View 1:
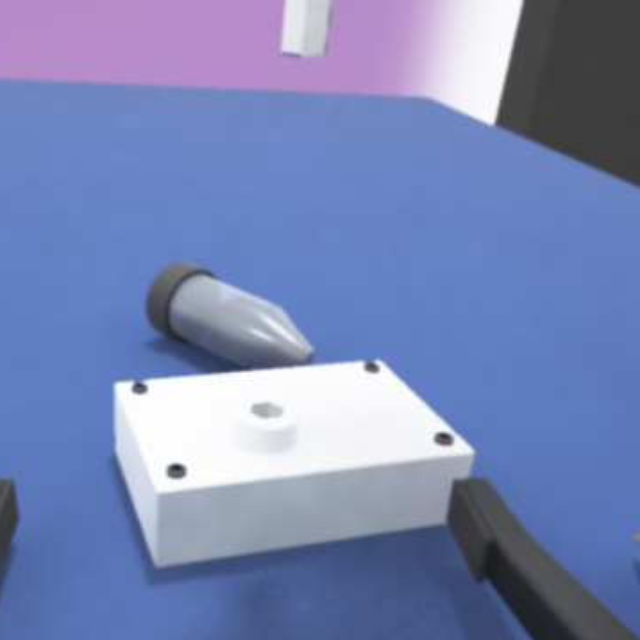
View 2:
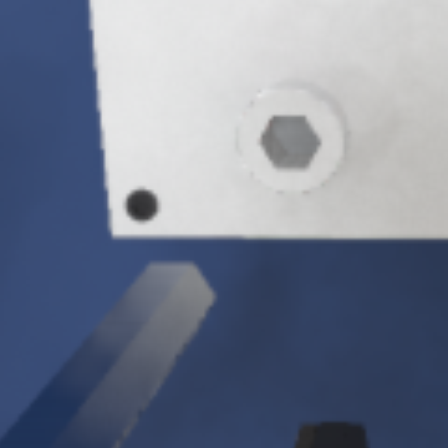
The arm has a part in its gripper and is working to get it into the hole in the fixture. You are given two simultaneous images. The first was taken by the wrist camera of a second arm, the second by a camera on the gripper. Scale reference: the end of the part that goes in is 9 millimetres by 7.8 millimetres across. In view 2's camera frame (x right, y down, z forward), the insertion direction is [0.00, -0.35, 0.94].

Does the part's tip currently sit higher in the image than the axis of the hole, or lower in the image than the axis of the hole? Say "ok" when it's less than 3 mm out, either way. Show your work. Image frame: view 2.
Tip at [175, 295], hole at [289, 142]
Gap along the axis ≈ 76.3 mm
Pushed straight in, it lands at [289, 141]
Its miss has a component of 1.2 px toward the top of the picture
Scale that way ≈ 6.55 px/mm
Offset = 1.2 / 6.55 = 0.2 mm
So: ok
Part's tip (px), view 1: [303, 55]
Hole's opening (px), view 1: [266, 410]
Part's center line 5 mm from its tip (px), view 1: [306, 25]
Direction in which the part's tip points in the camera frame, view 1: [-0.05, 0.86, 0.51]
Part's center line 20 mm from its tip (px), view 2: [129, 356]
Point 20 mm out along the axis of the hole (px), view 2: [266, 173]
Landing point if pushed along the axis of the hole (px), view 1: [266, 409]
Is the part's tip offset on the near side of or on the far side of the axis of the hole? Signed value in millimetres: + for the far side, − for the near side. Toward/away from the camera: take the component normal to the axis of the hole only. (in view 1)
0.2
